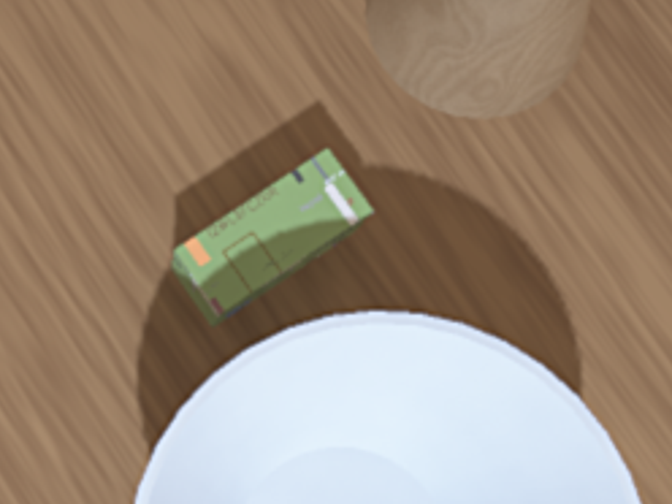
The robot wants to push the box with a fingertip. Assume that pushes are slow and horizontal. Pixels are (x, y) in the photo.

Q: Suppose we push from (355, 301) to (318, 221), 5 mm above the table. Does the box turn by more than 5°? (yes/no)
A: yes
